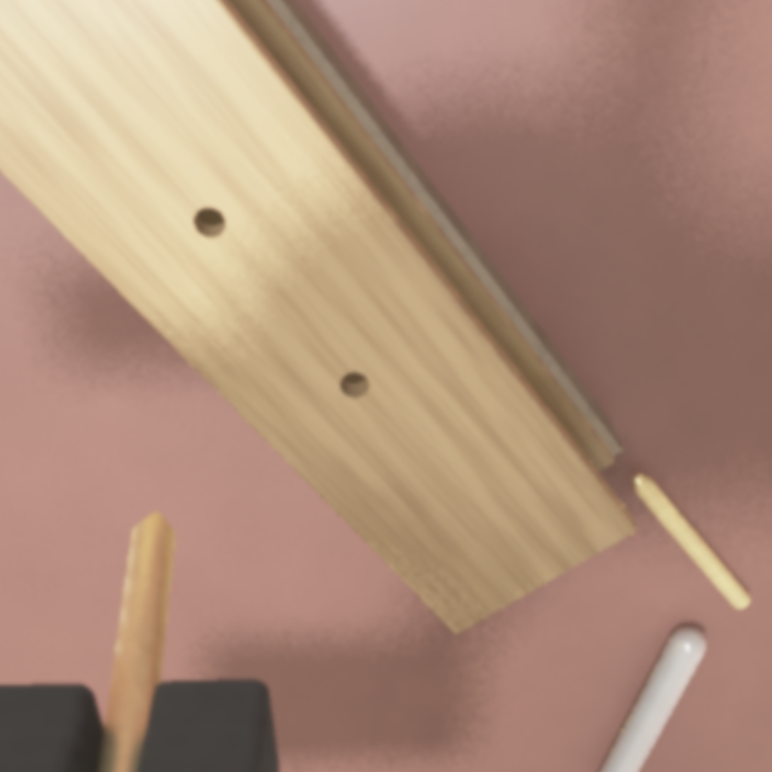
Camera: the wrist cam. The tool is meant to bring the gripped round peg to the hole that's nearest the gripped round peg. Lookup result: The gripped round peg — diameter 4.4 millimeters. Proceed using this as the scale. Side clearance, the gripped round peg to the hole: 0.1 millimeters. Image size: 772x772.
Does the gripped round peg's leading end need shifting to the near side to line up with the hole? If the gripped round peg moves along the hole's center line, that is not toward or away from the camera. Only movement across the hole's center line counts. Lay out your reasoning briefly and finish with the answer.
Tip at (156, 518), hole at (209, 222)
Gap along the axis ≈ 64.6 mm
Pushed straight in, it lands at (210, 256)
Its miss has a component of 32.7 px to the far side
Scale that way ≈ 6.51 px/mm
Offset = 32.7 / 6.51 = 5.0 mm
Final answer: Yes
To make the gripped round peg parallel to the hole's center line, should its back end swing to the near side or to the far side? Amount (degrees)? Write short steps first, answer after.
If it were straight, the gripped round peg would be seen about 37° from end-on
It's seen about 43° from end-on
Its back end leans 43 - 37 = 6° to the far side, so its tip points to the near side
Final answer: Near side, 6°
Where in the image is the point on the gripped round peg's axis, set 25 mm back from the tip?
(131, 714)
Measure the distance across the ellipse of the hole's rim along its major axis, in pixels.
33 px
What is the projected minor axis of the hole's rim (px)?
30 px
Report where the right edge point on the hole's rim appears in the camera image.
(225, 226)
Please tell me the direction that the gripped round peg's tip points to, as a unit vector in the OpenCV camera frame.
[-0.06, -0.69, 0.72]
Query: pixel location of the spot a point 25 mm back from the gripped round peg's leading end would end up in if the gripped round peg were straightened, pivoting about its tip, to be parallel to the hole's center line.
(119, 692)
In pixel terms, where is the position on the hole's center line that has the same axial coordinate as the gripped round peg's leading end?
(152, 476)
